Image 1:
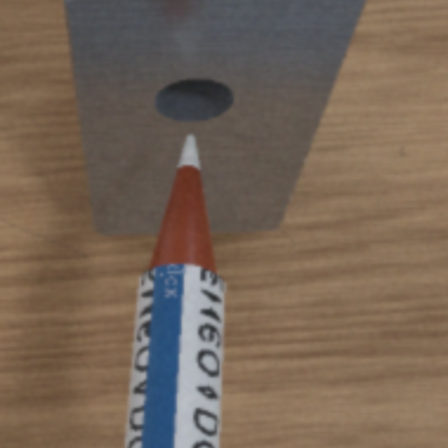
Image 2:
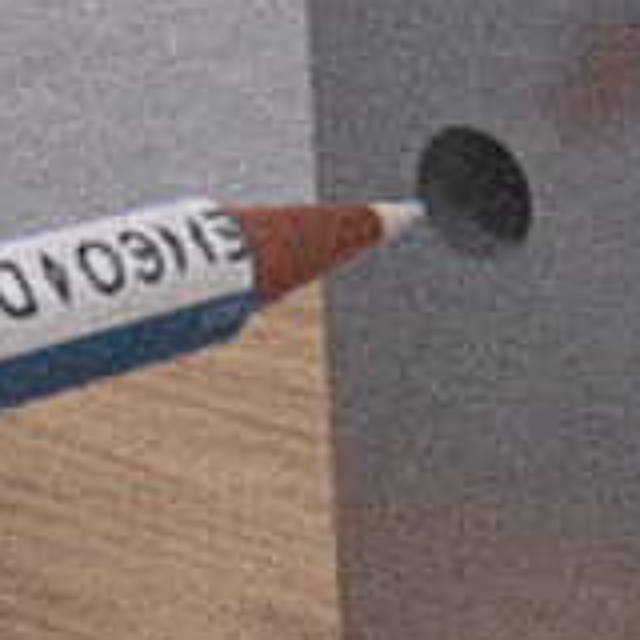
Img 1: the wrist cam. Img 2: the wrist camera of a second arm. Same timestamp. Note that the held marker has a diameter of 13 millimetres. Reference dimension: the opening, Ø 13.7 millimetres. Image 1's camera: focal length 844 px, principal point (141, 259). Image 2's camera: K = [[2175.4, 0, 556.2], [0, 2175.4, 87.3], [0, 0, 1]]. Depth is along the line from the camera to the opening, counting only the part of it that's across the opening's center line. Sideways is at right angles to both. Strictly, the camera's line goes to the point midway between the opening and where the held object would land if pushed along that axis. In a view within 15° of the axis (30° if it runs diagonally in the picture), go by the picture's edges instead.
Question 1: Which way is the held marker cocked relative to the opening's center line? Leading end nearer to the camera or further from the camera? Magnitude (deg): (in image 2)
1° nearer

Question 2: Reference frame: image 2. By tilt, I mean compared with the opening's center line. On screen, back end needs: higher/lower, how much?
Lower, 9°

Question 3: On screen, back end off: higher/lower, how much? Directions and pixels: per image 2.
Higher, 9°

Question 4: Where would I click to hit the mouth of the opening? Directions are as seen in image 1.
(194, 101)

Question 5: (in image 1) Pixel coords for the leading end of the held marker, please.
(190, 137)

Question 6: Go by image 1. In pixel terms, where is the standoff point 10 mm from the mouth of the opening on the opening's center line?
(197, 153)

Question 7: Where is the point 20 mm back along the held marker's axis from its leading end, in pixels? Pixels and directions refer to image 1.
(184, 242)

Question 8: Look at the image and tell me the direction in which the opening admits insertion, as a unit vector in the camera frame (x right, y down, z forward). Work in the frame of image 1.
[-0.03, -0.93, 0.36]

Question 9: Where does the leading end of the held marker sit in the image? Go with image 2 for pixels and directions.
(419, 211)

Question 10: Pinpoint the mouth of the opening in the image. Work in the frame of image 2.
(473, 194)

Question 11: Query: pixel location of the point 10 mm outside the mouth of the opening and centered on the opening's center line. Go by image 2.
(411, 228)

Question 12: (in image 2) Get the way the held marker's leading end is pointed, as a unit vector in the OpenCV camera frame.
[0.62, -0.14, 0.77]

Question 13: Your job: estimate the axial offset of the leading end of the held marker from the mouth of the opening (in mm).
7.4

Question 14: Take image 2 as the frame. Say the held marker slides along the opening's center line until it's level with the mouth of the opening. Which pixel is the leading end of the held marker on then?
(464, 187)

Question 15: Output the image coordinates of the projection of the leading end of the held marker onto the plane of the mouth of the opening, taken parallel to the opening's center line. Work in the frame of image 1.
(188, 99)
